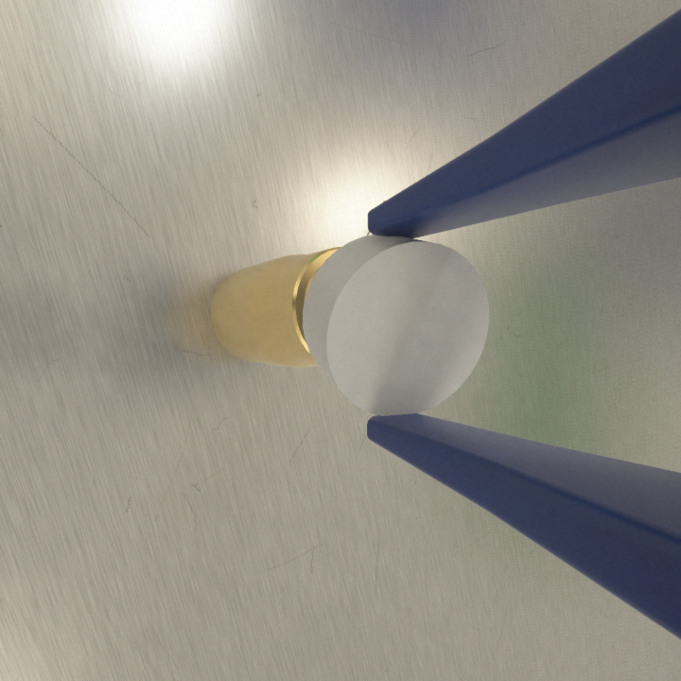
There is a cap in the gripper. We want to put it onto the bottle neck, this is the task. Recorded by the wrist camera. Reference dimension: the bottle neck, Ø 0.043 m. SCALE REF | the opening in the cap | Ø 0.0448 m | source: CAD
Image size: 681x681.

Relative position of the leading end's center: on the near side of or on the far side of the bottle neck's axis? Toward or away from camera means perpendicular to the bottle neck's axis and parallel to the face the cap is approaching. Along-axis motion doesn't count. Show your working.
Leading end at (377, 313), bottle neck at (347, 308)
Gap along the axis ≈ 18.8 mm
Pushed straight on, it lands at (343, 315)
Its miss has a component of 4.3 px to the near side
Scale that way ≈ 2.33 px/mm
Offset = 4.3 / 2.33 = 1.8 mm
Answer: Near side

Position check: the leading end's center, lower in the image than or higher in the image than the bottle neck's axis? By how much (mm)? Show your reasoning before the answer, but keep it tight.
Leading end at (377, 313), bottle neck at (347, 308)
Gap along the axis ≈ 18.8 mm
Pushed straight on, it lands at (343, 315)
Its miss has a component of 6.9 px toward the bottom of the picture
Scale that way ≈ 2.86 px/mm
Offset = 6.9 / 2.86 = 2.4 mm
Answer: 2.4 mm lower

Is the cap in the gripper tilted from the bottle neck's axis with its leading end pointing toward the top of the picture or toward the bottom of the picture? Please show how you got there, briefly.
Leading end at (377, 313)
20 mm back along its center line: (408, 331)
If it were straight, that would be at (423, 311)
The difference has a component of 18.9 px toward the bottom of the picture
At about 3.62 px/mm, that's 18.9 / 3.62 = 5.2 mm
Its tail end leans asin(5.2 / 20) = 15° that way, so its leading end points toward the top of the picture
Answer: Up

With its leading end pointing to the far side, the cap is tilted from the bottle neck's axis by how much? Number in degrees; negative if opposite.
14
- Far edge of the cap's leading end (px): (443, 314)
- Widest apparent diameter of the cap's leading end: 157 px
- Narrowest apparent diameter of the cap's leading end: 136 px
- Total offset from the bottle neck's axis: 3.0 mm
